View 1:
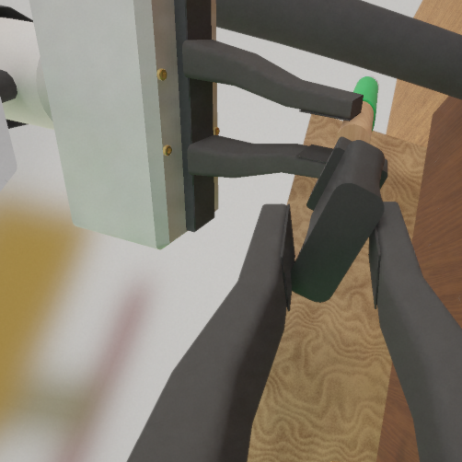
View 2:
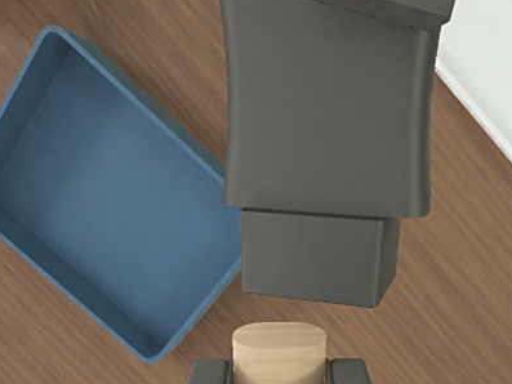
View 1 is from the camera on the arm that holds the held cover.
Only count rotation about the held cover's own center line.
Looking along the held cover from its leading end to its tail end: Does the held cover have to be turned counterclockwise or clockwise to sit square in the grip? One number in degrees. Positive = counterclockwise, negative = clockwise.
-27
